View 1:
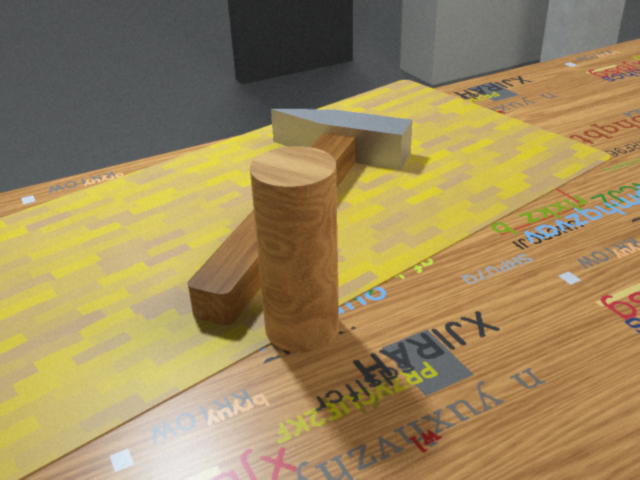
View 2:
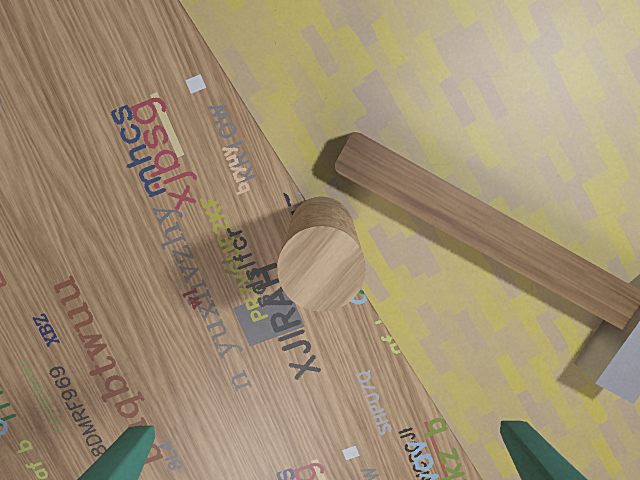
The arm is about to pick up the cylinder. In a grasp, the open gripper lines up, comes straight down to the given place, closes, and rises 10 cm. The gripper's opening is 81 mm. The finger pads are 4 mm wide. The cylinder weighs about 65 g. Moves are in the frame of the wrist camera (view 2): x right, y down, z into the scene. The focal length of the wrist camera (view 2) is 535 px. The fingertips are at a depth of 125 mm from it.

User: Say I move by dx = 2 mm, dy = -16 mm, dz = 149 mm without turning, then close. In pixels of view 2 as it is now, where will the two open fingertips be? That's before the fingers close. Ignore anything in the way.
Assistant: (249, 296) and (407, 293)

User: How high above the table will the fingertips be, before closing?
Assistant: 56 mm

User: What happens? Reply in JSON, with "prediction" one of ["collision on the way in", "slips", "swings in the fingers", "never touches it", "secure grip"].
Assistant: {"prediction": "slips"}

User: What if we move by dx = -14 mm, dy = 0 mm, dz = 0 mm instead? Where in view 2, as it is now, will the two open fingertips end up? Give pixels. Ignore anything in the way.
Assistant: (95, 431) and (440, 427)

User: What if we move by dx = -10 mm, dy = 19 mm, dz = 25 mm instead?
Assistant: (146, 467) and (433, 463)
